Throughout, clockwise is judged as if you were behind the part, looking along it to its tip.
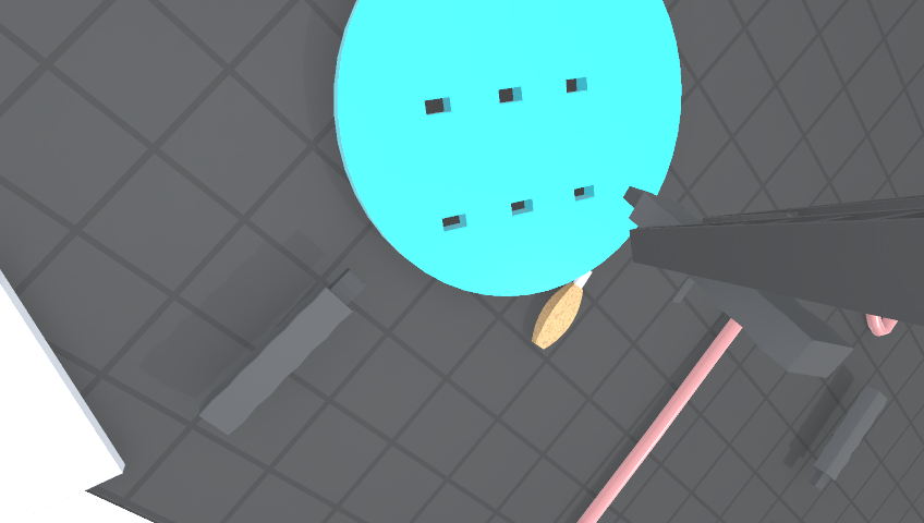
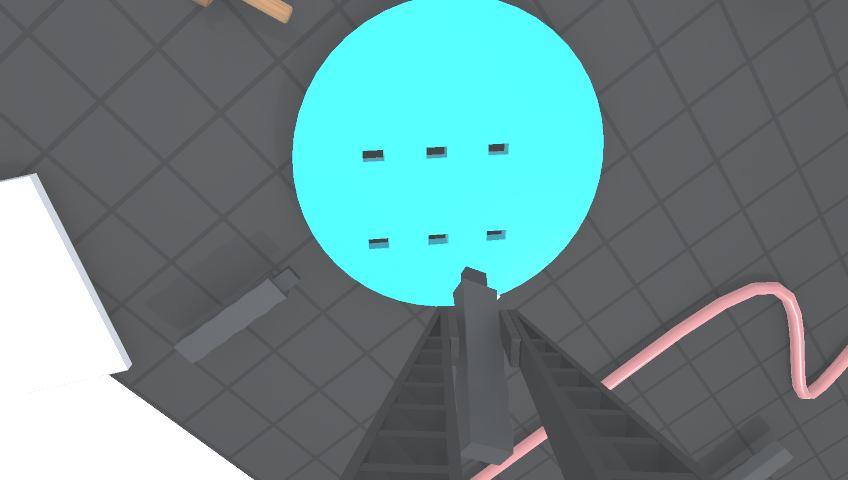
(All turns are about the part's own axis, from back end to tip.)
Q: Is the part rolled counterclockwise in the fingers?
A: No

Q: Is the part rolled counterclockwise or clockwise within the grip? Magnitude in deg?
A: 23.5 degrees clockwise
